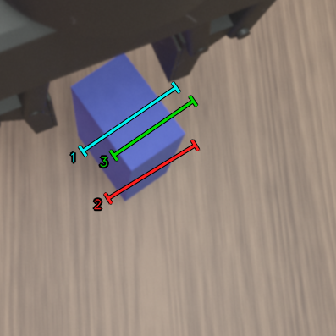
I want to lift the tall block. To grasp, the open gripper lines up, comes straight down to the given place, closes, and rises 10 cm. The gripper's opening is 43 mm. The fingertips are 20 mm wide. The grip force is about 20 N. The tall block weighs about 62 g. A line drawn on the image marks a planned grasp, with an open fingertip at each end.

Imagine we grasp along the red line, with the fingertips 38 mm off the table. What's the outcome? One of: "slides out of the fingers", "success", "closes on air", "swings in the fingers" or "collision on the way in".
success
